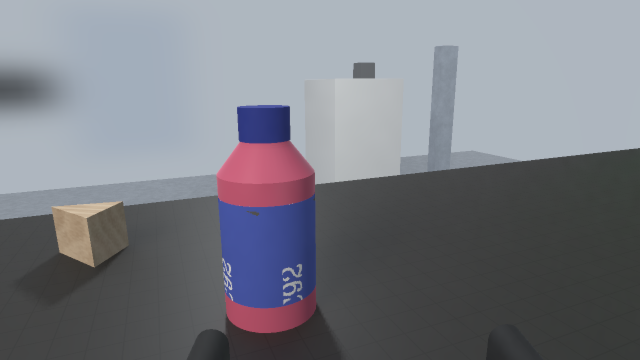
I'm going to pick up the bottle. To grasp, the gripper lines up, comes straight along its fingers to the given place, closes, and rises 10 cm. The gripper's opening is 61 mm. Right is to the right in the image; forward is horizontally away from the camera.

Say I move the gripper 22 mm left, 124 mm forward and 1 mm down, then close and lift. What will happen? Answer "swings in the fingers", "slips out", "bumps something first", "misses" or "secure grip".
bumps something first

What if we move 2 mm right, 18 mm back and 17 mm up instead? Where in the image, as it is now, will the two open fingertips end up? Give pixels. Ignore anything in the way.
(213, 331) and (540, 326)

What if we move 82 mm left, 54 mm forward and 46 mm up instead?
(20, 134) and (197, 132)
